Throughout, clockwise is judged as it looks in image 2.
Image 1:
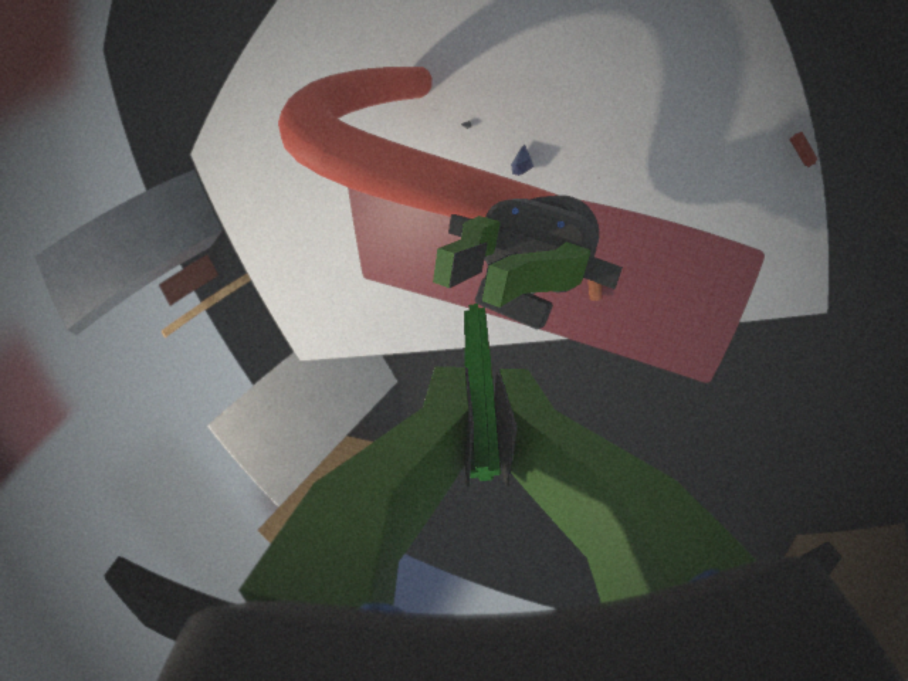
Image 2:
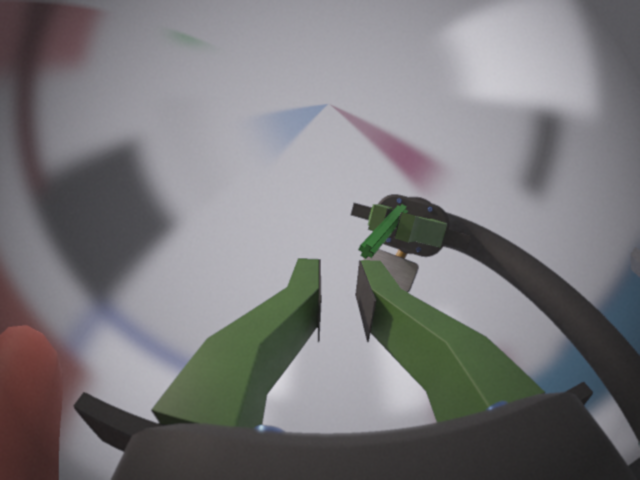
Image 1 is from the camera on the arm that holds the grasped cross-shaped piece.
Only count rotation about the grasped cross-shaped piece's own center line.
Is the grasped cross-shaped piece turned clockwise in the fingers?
yes
